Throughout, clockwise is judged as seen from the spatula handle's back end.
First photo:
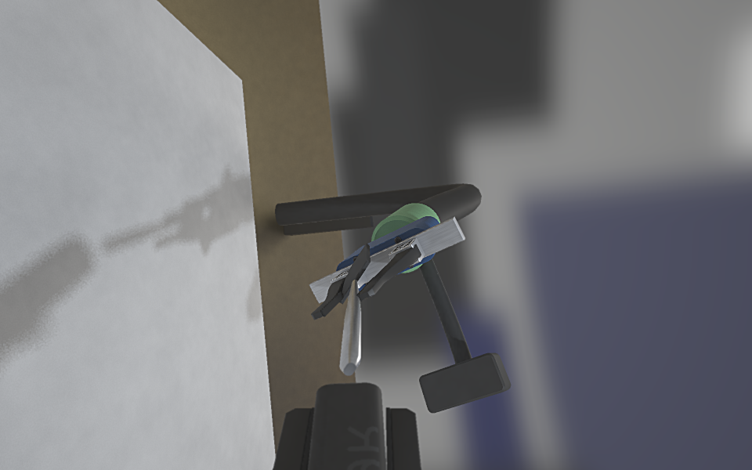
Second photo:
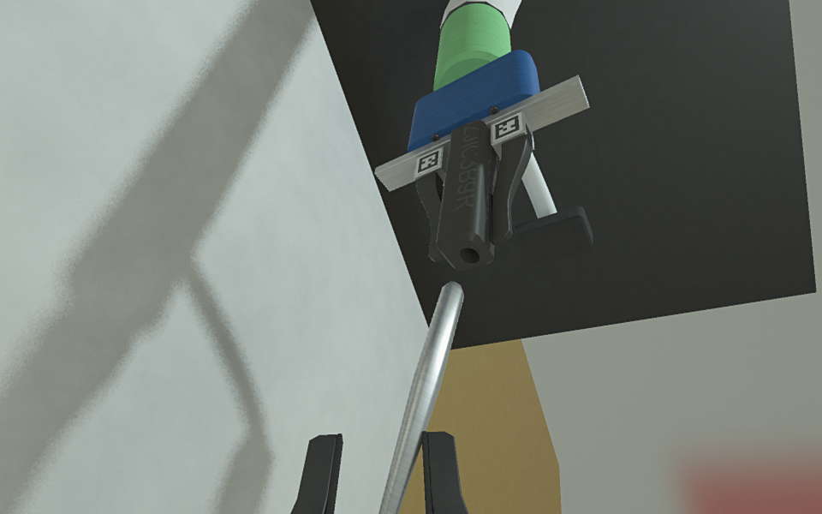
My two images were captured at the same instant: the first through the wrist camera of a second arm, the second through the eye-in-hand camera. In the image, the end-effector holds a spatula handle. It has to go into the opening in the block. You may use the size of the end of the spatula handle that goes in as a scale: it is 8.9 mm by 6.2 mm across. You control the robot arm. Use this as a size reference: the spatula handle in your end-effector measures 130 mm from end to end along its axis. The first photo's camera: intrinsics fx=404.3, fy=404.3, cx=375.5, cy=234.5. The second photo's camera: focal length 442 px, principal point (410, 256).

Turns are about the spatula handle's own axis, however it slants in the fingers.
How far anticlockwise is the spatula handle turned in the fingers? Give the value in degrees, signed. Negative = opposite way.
-27.7
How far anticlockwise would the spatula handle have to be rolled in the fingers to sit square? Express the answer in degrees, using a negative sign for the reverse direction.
+27.7
